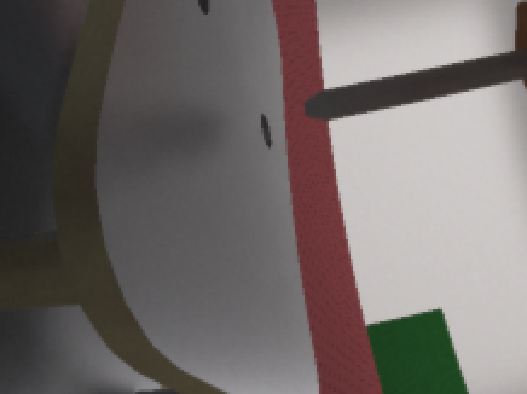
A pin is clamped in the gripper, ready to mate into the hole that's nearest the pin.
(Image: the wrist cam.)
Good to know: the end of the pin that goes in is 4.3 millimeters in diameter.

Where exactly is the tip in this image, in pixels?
(305,109)

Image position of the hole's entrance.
(266,130)

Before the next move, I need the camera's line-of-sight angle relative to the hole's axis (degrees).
77 deg

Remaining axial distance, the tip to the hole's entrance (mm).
6 mm

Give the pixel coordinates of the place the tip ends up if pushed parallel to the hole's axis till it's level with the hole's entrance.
(261,118)

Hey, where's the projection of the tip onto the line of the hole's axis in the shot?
(309,122)

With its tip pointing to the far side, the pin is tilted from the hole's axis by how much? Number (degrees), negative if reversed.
-1
